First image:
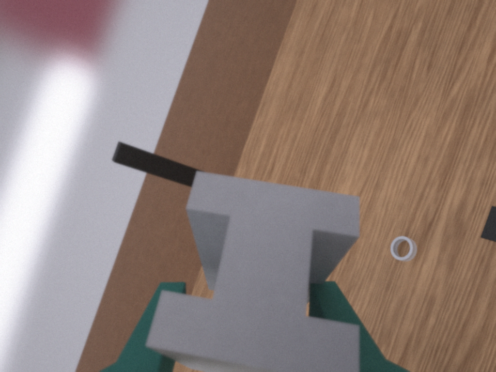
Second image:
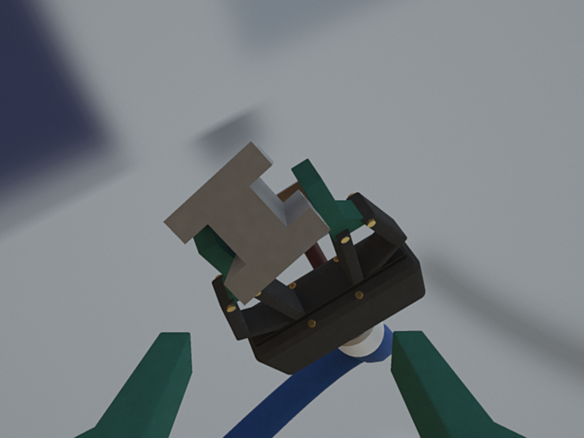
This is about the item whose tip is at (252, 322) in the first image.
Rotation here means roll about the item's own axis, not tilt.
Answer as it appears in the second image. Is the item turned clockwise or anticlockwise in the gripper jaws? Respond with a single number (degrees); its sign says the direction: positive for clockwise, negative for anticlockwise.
-10
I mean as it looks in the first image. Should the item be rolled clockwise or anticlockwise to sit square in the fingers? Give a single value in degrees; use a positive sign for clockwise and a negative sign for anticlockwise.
-10
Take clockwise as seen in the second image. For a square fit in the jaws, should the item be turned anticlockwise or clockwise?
Clockwise
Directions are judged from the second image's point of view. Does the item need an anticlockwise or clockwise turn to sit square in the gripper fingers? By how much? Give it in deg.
Clockwise, 10°
